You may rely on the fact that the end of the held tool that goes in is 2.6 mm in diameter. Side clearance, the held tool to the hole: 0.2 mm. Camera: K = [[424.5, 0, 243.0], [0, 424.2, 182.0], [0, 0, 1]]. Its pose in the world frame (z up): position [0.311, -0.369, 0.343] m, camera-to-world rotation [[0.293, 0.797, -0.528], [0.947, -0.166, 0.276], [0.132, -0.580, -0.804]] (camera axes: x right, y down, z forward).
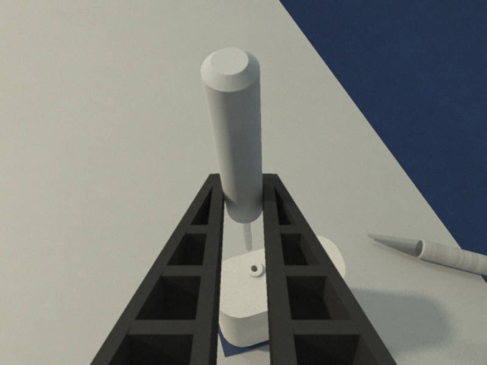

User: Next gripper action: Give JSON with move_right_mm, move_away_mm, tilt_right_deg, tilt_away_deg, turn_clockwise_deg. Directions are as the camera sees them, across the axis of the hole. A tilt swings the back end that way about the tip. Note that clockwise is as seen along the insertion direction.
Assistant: {"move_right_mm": 2.1, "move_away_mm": 6.2, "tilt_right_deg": 2, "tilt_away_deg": 4, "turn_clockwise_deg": 0}
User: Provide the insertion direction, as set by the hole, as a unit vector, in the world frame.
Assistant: [0.00, 0.16, -0.99]
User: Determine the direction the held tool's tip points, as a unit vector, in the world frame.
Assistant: [-0.05, 0.20, -0.98]
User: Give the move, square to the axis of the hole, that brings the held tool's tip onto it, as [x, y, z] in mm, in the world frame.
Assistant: [-5.3, 3.9, 0.6]
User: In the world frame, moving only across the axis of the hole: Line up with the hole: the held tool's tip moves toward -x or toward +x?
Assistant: -x
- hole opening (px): (254, 268)
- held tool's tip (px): (249, 251)
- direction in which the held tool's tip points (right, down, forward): [0.05, 0.49, 0.87]
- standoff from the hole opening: 32 mm
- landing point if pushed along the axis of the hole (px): (249, 282)
